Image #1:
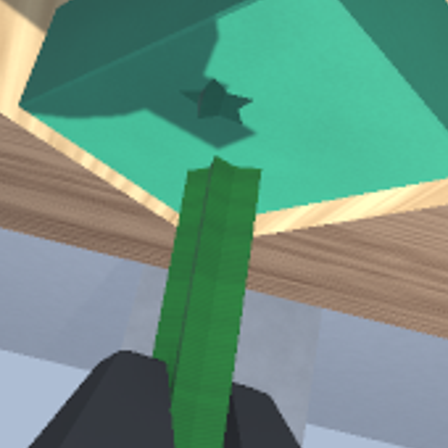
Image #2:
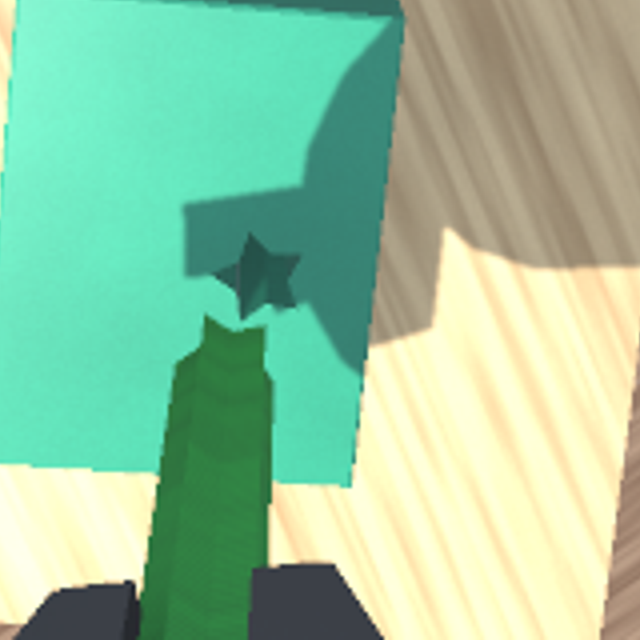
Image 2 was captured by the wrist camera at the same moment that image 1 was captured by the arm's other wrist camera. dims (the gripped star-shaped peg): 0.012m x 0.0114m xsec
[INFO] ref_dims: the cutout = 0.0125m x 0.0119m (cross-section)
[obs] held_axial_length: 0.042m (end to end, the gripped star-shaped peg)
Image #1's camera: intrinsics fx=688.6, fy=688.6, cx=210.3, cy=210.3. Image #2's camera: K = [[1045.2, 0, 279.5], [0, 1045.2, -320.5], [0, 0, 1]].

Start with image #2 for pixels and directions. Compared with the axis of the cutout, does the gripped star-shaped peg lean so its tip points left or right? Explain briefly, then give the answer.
Tip at (227, 358)
30 mm back along its center line: (206, 607)
If it were straight, that would be at (222, 599)
The difference has a component of 16.8 px left
At about 11.13 px/mm, that's 16.8 / 11.13 = 1.5 mm
Its rear end leans asin(1.5 / 30) = 3° that way, so its tip points right
Final answer: right
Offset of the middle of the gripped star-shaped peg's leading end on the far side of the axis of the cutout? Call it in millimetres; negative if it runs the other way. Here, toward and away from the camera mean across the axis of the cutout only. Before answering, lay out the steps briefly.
Image #2: tip at (227, 358), cutout at (260, 278)
Image #1: tip at (227, 175), cutout at (217, 102)
Let g be the gap along the axis, d the offset away from image #2's camera, and s the offset to the right in image #2
s ≈ -4.1 mm
In image #2 it looks 8.0 mm out along the axis: 0.56 g + 0.83 d + 0.02 s = 8.0
In image #1 it looks 10.4 mm out along the axis: 0.83 g - 0.46 d - 0.32 s = 10.4
Solving: g = 11.9 mm, d = 1.7 mm
Final answer: 1.7
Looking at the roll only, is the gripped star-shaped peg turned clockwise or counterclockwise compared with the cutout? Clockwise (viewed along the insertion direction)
counterclockwise
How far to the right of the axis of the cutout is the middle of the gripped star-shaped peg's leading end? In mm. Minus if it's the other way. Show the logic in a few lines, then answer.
Tip at (227, 358), cutout at (260, 278)
Gap along the axis ≈ 11.9 mm
Pushed straight in, it lands at (228, 291)
Its miss has a component of 31.6 px left
Scale that way ≈ 7.7 px/mm
Offset = 31.6 / 7.7 = 4.1 mm
Final answer: -4.1
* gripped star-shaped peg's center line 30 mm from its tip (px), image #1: (196, 367)
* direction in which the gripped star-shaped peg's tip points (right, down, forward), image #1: [0.15, -0.90, 0.42]
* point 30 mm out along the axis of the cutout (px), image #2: (265, 470)
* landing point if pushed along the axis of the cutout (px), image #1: (242, 112)
